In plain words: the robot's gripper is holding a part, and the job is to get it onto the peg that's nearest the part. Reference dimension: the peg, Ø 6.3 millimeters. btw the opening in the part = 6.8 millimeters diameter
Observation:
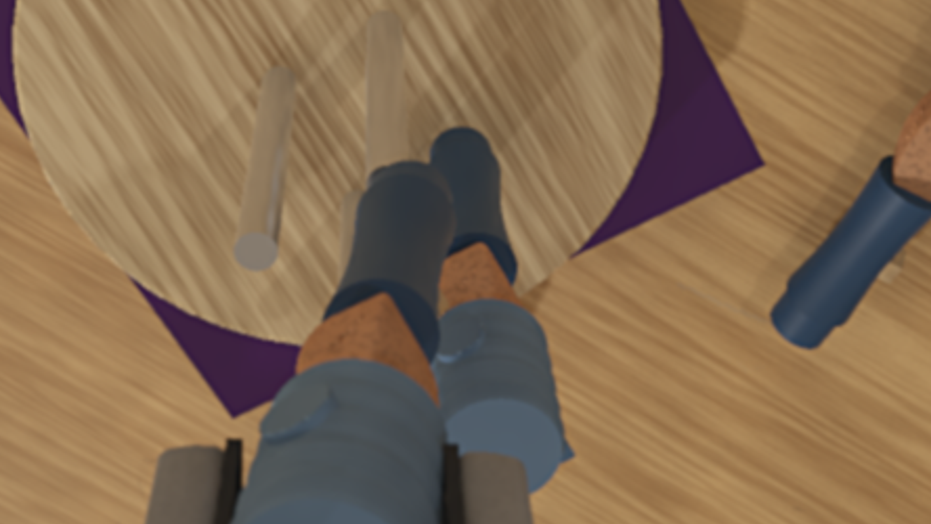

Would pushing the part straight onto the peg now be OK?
Not yet. Tilt the part's back end 6° right and 7° away from the camera, pivoting on its leading end. Move the part 3 mm left and 1 mm towards the camera. Then guide it straight on.
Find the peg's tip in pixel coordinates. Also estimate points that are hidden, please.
(388, 185)
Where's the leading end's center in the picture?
(410, 198)
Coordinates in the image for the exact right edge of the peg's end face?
(411, 184)
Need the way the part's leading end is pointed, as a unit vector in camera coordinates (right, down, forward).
[0.11, -0.29, 0.95]
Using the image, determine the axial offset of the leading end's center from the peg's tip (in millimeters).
3
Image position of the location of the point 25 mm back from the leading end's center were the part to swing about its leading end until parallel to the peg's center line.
(415, 294)
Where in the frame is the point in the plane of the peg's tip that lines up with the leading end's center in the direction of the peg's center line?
(409, 188)
